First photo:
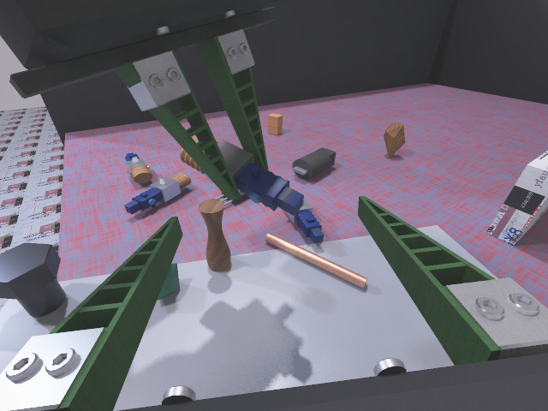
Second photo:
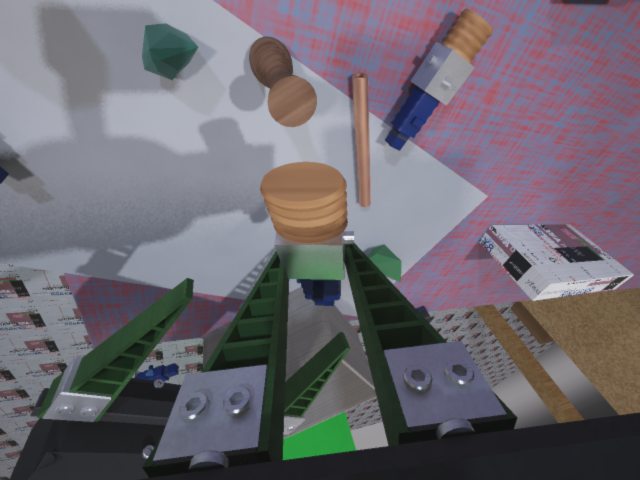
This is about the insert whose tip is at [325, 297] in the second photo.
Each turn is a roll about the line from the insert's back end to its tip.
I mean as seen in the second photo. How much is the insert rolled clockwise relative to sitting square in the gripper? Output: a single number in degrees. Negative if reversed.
10

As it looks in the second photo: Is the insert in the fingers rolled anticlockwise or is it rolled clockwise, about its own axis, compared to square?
clockwise
